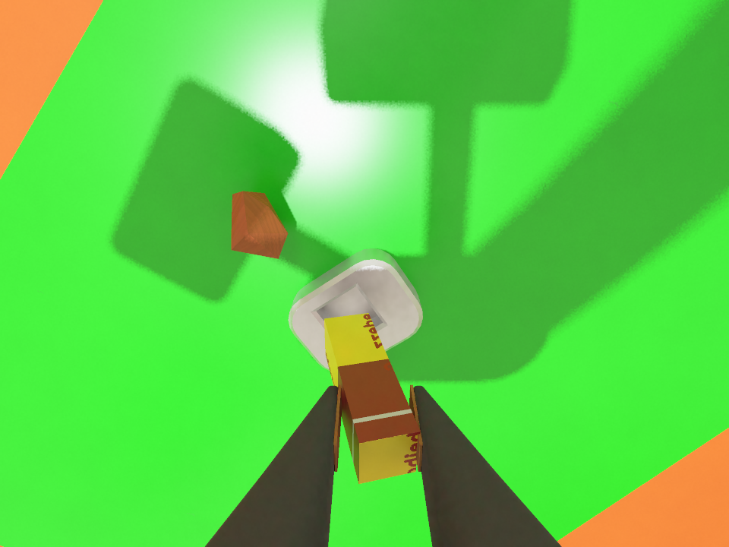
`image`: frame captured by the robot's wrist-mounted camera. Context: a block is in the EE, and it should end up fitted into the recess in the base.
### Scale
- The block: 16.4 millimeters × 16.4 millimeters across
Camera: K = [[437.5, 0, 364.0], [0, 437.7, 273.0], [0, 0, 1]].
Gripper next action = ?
Tilt the block's rear end 14° to the left and 7° toward the viewer, pivoting on its tip. Twist it 34° anticlockwise, as seen from its rear end. Move the block 2 mm away from the viewer. Then push it straight in.
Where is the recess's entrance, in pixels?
(349, 318)
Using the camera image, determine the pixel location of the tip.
(346, 333)
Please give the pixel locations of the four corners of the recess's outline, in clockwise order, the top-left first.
(315, 312), (355, 287), (383, 324), (343, 347)
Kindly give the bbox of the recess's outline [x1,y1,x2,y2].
[315, 287, 383, 347]
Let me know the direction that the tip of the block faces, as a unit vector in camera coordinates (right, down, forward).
[-0.24, -0.49, 0.84]
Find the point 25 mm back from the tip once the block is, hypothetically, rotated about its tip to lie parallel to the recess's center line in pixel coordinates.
(343, 373)
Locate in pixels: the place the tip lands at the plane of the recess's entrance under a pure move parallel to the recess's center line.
(348, 314)
